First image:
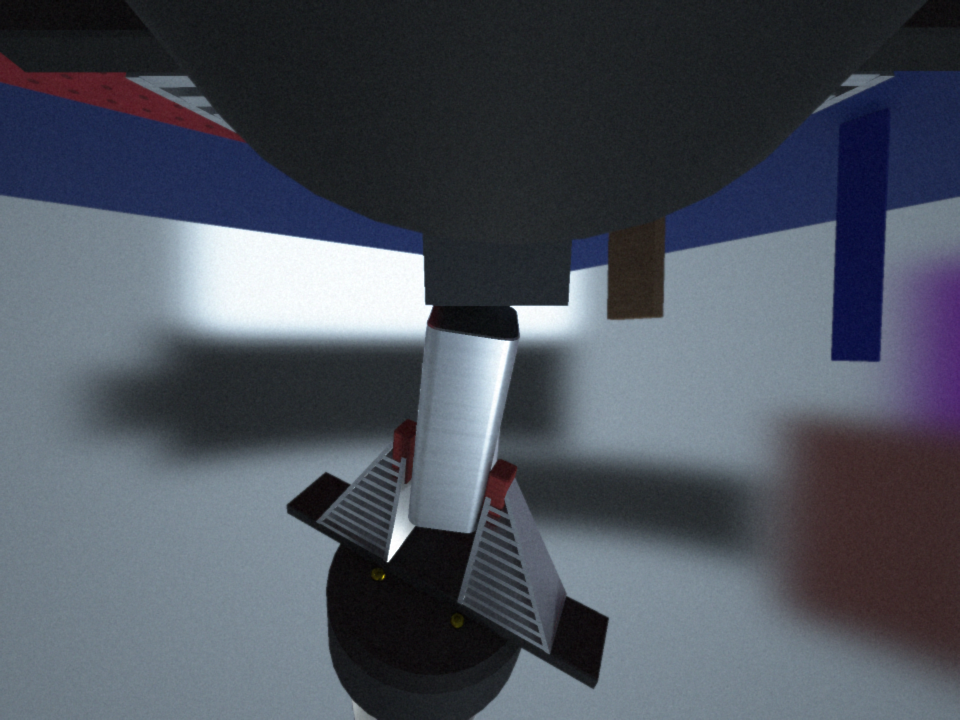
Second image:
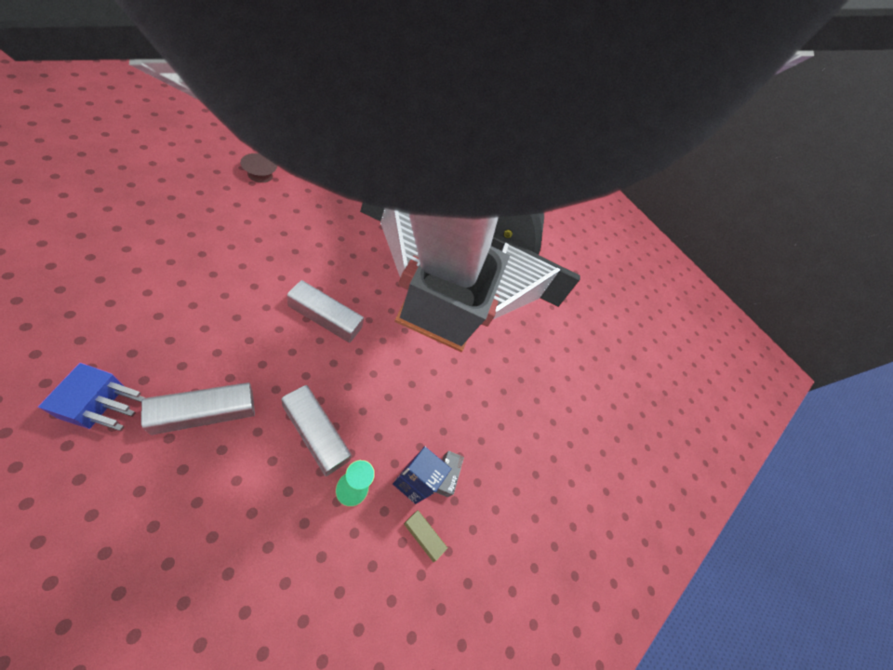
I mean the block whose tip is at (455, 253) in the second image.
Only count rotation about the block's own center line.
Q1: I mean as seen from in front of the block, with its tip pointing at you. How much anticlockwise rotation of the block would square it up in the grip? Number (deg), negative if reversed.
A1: -23

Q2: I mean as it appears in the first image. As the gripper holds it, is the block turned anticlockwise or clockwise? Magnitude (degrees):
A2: Anticlockwise, 23 deg
